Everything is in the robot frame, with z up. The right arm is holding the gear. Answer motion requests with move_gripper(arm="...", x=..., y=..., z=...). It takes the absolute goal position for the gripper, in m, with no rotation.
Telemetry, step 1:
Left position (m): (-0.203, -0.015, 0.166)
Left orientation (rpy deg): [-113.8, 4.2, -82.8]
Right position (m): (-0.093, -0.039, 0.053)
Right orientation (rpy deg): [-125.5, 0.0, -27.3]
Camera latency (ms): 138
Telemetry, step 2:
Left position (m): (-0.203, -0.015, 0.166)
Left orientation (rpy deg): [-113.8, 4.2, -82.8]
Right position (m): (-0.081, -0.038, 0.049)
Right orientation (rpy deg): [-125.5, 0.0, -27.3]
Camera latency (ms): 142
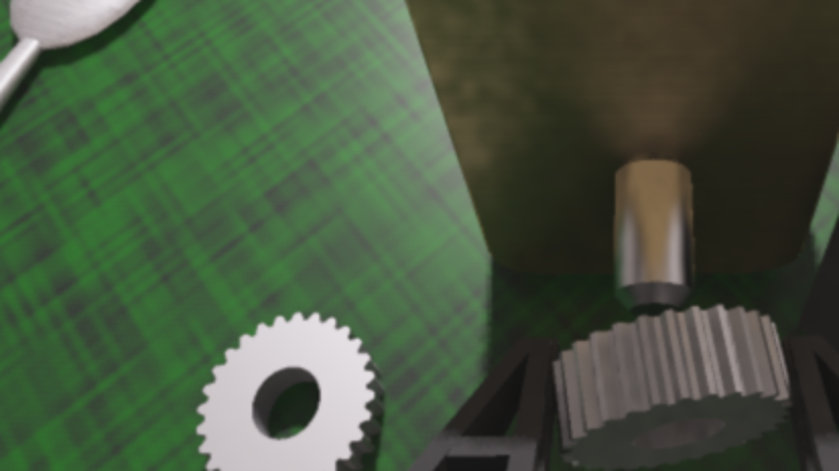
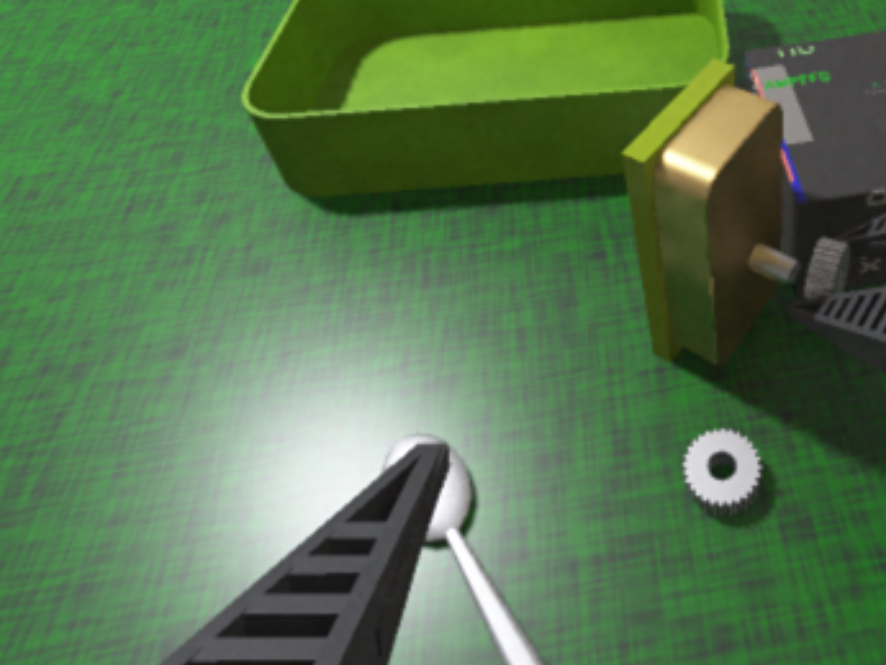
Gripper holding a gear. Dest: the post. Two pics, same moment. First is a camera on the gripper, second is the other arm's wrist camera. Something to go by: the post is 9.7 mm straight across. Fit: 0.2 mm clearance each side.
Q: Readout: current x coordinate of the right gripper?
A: -0.081
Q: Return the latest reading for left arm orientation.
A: [-113.8, 4.2, -82.8]
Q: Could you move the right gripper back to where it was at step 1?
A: move_gripper(arm="right", x=-0.093, y=-0.039, z=0.053)
